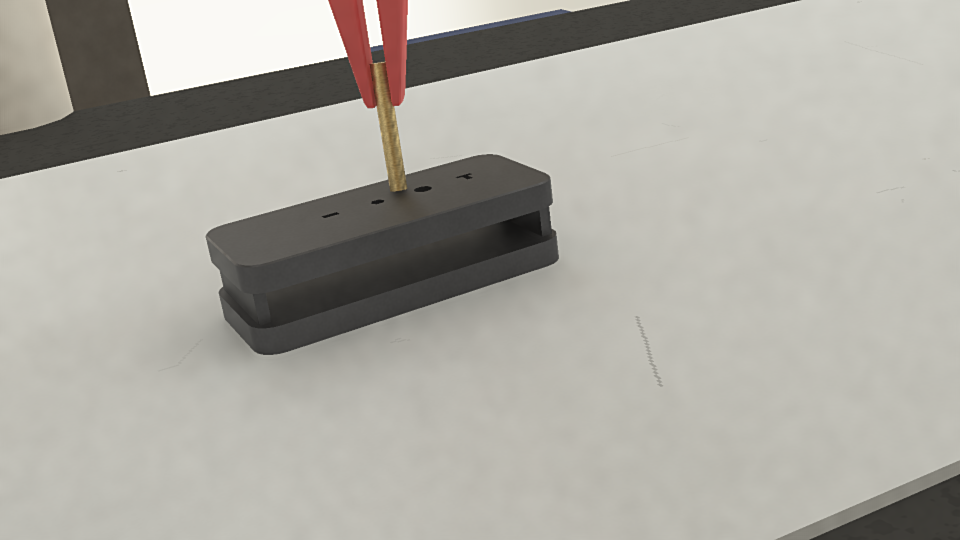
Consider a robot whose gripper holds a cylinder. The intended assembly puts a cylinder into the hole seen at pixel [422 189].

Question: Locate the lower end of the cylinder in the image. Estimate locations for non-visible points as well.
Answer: x=398, y=189

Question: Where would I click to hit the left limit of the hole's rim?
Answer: x=413, y=190

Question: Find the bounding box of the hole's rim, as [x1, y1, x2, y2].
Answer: [413, 186, 431, 192]

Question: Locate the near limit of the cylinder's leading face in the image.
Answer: x=398, y=190

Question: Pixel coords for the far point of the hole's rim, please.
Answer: x=422, y=186

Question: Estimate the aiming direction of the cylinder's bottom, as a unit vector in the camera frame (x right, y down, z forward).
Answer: [0.14, 0.96, 0.23]

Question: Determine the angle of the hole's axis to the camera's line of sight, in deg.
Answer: 72.6 deg

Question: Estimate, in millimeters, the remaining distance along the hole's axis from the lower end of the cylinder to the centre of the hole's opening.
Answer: 1 mm

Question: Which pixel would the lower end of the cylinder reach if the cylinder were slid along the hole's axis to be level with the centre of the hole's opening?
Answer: x=399, y=191

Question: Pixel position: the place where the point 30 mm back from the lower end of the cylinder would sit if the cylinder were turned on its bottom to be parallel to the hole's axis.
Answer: x=380, y=76

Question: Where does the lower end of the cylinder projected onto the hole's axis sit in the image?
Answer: x=422, y=187

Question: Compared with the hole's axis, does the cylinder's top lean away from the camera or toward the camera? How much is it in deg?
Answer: Away, 8.9 deg

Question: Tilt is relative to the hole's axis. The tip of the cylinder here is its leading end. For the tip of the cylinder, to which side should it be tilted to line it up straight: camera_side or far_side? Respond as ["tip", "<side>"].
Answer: ["tip", "far_side"]

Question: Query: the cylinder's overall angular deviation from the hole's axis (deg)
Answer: 8.9 deg
